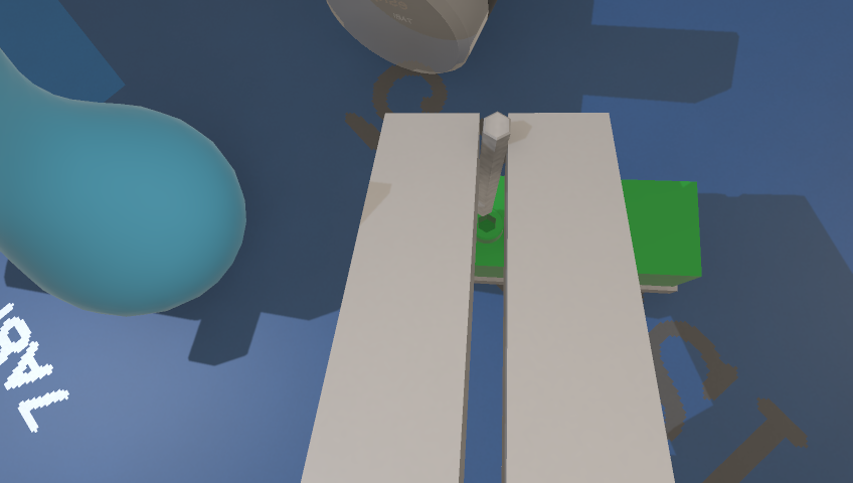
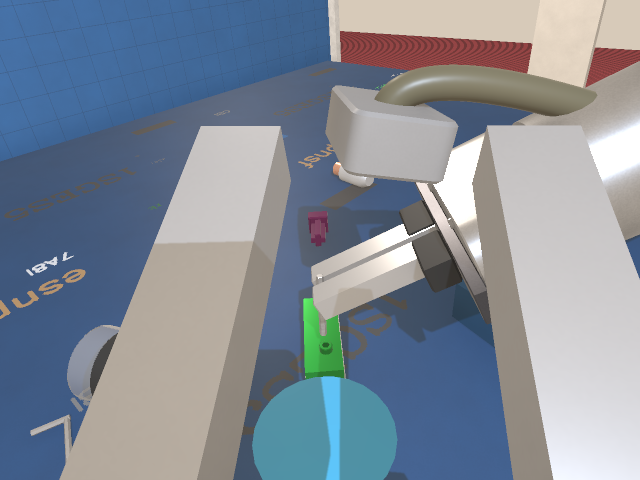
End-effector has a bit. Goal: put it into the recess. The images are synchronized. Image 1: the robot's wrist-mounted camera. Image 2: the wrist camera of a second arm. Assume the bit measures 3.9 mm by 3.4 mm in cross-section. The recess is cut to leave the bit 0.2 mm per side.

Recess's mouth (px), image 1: [486, 223]
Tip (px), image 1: [483, 207]
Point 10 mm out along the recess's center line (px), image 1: [487, 210]
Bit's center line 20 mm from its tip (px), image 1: [488, 175]
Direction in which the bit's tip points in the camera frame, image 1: [0.07, 0.20, 0.98]
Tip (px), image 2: [323, 334]
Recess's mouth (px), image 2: [325, 344]
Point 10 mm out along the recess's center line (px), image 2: [324, 331]
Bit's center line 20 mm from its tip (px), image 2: [321, 305]
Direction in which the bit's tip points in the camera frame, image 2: [0.05, 0.86, 0.51]
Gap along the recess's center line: 9.3 mm
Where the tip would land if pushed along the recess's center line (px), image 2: [324, 346]
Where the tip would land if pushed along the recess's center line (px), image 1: [482, 219]

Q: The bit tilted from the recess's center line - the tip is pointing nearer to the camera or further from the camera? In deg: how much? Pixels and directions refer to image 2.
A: 2° nearer

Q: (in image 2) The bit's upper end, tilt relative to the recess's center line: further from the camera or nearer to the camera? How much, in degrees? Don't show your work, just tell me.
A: 2° further

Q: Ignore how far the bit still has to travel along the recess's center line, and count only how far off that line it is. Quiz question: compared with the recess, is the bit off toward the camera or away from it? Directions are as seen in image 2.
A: Toward it

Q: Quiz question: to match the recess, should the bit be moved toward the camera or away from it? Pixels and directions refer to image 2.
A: Away from it

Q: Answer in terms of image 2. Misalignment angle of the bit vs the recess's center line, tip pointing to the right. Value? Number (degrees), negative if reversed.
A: -1

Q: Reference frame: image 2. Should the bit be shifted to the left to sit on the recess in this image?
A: No

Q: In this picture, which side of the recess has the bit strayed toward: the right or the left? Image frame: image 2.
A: It has strayed toward the left.
